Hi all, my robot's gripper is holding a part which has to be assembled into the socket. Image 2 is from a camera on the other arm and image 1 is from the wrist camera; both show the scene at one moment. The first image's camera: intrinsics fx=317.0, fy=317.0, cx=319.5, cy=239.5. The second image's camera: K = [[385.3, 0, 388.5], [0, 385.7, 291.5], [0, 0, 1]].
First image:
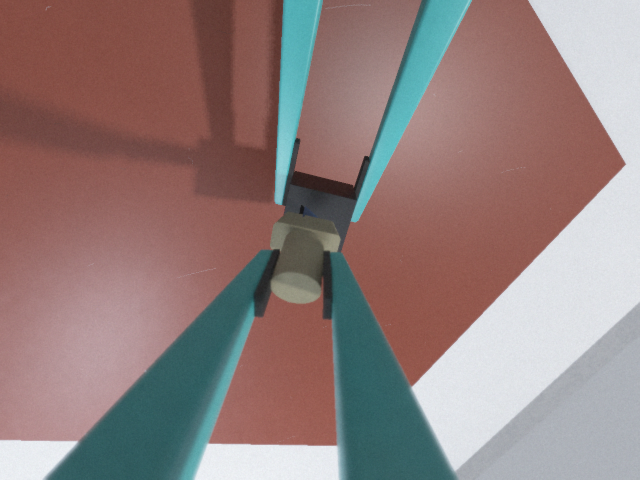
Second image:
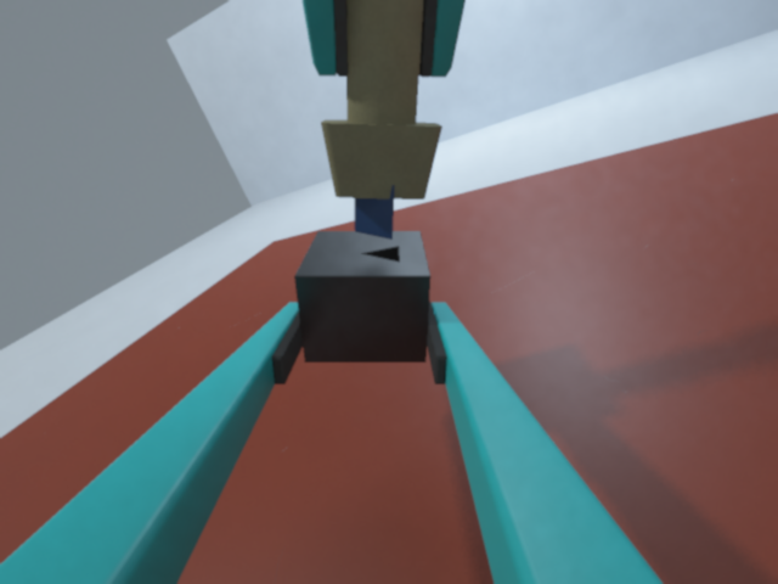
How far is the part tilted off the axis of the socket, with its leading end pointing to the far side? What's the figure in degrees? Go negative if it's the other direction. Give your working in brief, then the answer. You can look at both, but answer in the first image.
If it were straight, the part would be seen about 22° from end-on
It's seen about 22° from end-on
Its tail end leans 22 - 22 = 0°
=> 0
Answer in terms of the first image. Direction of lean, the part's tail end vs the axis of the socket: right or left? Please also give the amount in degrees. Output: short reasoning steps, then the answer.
Leading end at (309, 218)
50 mm back along its center line: (296, 281)
If it were straight, that would be at (302, 283)
The difference has a component of 5.3 px left
At about 3.46 px/mm, that's 5.3 / 3.46 = 1.5 mm
Its tail end leans asin(1.5 / 50) = 2° that way, so its leading end points right
=> 2° left
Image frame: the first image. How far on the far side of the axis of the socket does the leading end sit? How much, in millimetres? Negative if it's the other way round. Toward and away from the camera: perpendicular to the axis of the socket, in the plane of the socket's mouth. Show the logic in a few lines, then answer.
The first image: leading end at (309, 218), socket at (305, 217)
The second image: leading end at (379, 232), socket at (386, 253)
Let g be the gap along the axis, d the offset away from the first image's camera, and s the offset to the right in the first image
s ≈ 1.9 mm
In the first image it looks 0.1 mm out along the axis: 0.38 g + 0.93 d - 0.02 s = 0.1
In the second image it looks 5.0 mm out along the axis: 0.93 g + 0.36 d - 0.03 s = 5.0
Solving: g = 6.4 mm, d = -2.5 mm
=> -2.5
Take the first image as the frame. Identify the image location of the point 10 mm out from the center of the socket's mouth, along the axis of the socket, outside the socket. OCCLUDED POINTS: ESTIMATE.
(304, 226)
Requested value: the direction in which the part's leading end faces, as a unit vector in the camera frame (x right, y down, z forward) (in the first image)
[0.04, -0.43, 0.90]
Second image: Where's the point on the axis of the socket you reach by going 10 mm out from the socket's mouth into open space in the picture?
(386, 214)
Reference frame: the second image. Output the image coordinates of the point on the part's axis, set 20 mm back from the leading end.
(381, 143)
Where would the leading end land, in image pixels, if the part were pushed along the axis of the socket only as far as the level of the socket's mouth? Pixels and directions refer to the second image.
(379, 257)
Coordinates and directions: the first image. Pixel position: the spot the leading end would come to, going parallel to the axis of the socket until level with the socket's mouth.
(310, 212)
